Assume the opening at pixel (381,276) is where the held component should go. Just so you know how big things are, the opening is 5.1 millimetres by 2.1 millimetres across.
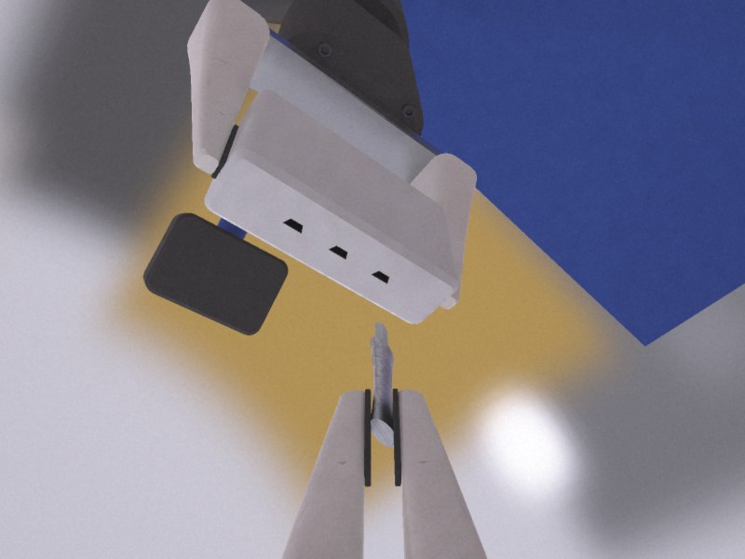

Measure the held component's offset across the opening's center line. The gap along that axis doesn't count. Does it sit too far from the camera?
Yes.
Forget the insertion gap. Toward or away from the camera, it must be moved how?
Toward the camera
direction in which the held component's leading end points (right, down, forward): [0.00, -0.63, 0.77]
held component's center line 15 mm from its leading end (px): (382, 377)
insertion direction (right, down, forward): [0.00, -0.63, 0.77]
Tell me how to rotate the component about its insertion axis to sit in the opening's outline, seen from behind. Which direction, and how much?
Counterclockwise, 30.2 degrees
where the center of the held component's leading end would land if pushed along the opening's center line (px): (381, 291)
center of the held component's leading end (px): (381, 328)
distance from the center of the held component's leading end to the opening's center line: 5 mm
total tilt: 0.0 deg
